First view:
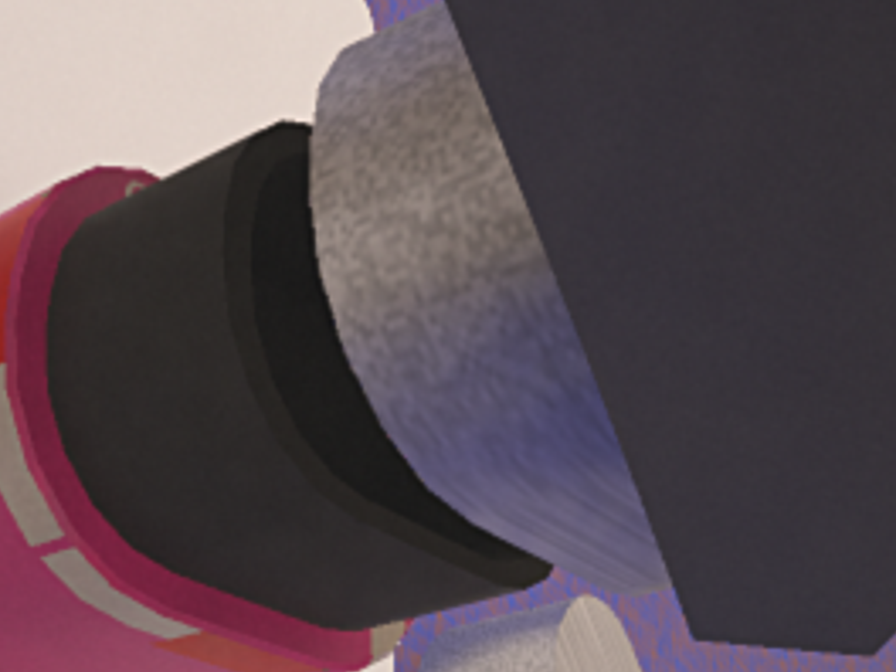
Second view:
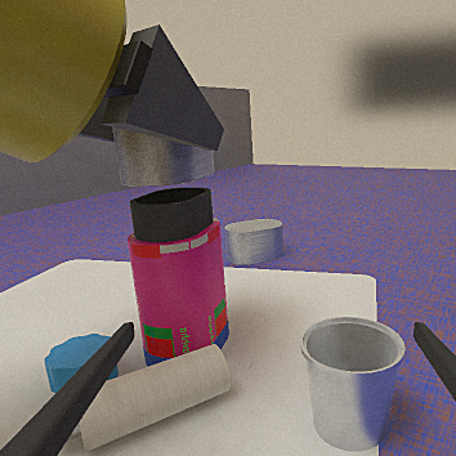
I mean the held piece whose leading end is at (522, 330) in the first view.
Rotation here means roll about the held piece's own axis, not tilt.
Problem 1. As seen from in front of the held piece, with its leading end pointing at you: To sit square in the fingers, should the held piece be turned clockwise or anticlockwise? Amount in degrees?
Anticlockwise, 26.8 degrees
